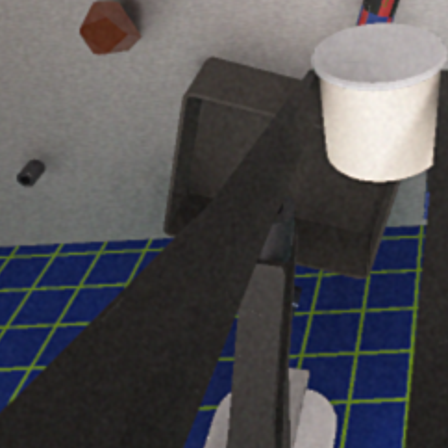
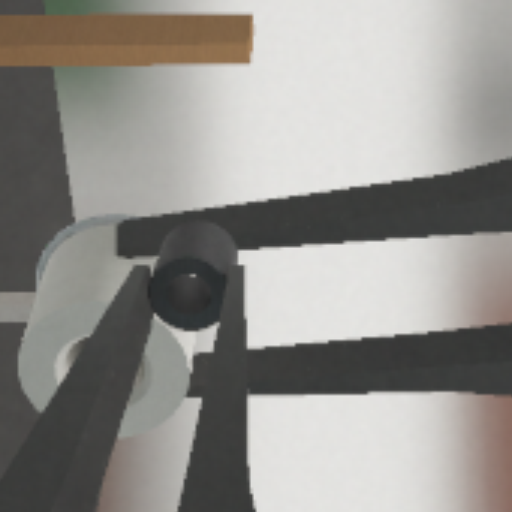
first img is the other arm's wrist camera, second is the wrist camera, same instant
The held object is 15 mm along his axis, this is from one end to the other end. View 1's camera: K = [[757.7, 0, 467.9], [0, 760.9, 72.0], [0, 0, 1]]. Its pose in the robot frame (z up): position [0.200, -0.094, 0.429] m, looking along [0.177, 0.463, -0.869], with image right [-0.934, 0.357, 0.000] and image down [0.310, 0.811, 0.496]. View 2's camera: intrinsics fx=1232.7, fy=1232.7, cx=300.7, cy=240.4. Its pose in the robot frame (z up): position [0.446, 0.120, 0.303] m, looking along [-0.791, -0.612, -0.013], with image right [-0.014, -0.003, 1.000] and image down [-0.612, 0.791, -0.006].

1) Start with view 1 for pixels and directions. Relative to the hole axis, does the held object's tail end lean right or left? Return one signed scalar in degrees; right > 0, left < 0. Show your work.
Leading end at (269, 206)
10 mm back along its center line: (267, 237)
If it were straight, that would be at (274, 238)
The difference has a component of 7.2 px left
At about 4.15 px/mm, that's 7.2 / 4.15 = 1.7 mm
Its tail end leans asin(1.7 / 10) = 10° that way, so its leading end points right
Answer: -10

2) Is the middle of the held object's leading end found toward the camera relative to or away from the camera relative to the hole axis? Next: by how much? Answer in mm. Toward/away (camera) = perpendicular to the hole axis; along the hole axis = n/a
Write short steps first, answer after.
View 1: leading end at (269, 206), hole at (385, 146)
View 2: leading end at (199, 257), hole at (103, 372)
Let g be the gap along the axis, d the offset away from view 1's camera, and s the offset to the right in view 1
s ≈ -30.3 mm
In view 1 it looks 12.6 mm out along the axis: 0.83 g - 0.56 d - 0.05 s = 12.6
In view 2 it looks 11.2 mm across the axis (right is positive): -1.0 d + 0.04 s = 11.2
Solving: g = 5.0 mm, d = -12.4 mm
Answer: 12.4 mm toward

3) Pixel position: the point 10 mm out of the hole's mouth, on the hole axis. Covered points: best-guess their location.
(387, 177)

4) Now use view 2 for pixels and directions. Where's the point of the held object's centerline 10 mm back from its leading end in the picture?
(192, 281)

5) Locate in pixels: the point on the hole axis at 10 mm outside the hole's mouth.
(96, 408)

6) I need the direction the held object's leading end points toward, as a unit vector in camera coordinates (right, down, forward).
[0.02, -0.35, 0.94]

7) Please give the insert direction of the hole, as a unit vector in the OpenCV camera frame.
[-0.01, -0.52, 0.85]

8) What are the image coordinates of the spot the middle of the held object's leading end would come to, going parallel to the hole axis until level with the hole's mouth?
(201, 240)

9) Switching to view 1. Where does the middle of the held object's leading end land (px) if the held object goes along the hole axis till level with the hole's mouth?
(266, 190)
